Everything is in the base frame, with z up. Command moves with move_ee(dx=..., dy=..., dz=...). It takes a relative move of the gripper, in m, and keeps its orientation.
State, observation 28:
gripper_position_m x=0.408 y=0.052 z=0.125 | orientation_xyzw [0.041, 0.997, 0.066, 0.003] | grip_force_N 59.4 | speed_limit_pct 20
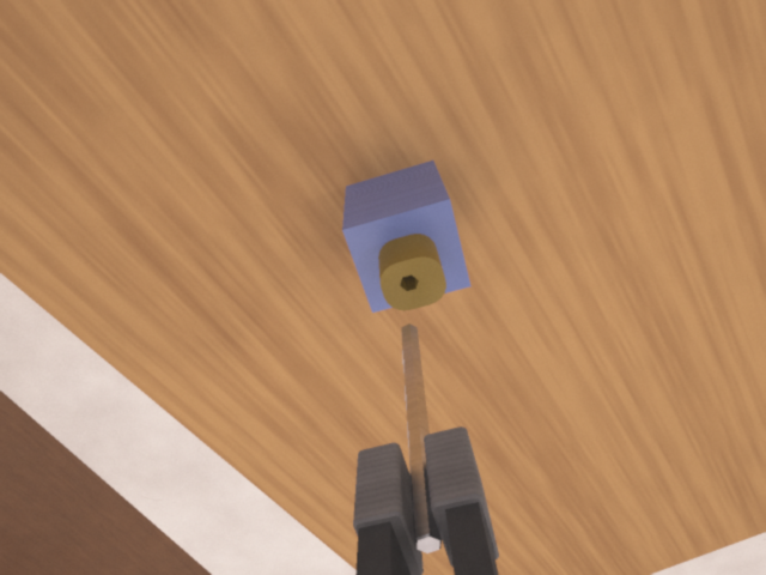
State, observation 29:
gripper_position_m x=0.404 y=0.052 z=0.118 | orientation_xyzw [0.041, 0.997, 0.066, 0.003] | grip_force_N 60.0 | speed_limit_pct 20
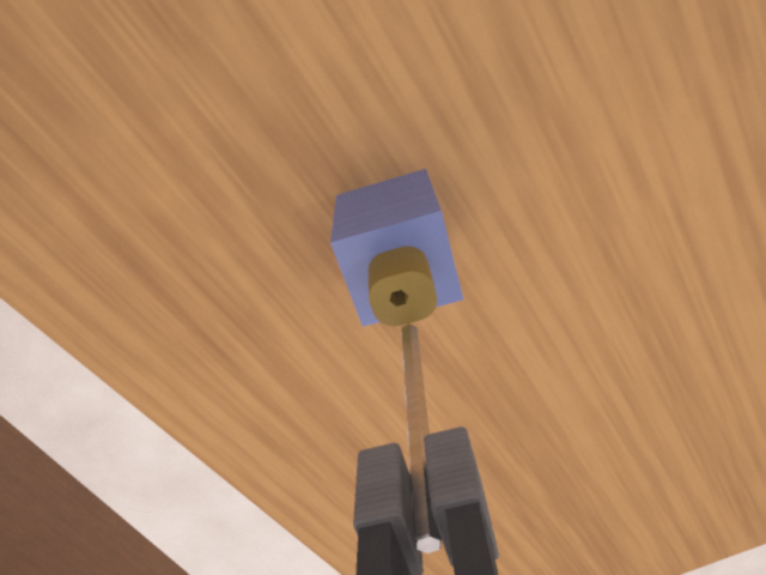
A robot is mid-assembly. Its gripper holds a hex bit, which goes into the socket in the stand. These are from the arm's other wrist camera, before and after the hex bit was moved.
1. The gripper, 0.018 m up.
move_ee(dx=0.000, dy=0.000, dz=0.018)
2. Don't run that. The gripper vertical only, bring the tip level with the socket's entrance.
move_ee(dx=0.000, dy=0.000, dz=-0.002)
